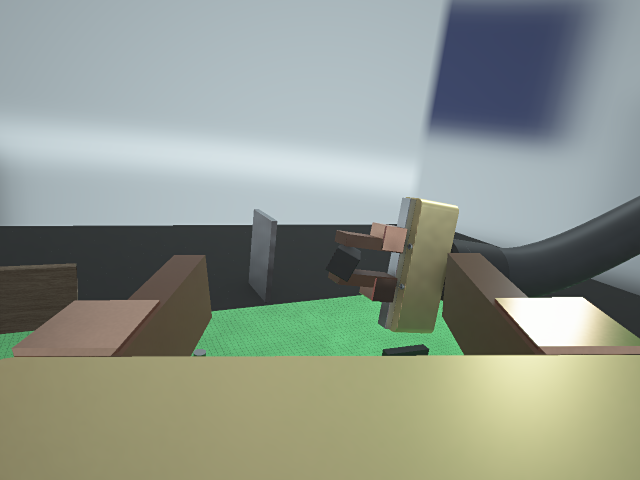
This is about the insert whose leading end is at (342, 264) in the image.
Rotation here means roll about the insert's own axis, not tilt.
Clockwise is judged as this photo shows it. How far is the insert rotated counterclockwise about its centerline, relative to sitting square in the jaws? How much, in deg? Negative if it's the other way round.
-19
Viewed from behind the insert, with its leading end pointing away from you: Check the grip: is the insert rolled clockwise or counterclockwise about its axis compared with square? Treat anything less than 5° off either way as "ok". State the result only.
Counterclockwise
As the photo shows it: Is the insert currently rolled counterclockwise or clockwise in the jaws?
Clockwise
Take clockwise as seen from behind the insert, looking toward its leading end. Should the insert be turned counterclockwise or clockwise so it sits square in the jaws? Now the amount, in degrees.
Clockwise, 19°
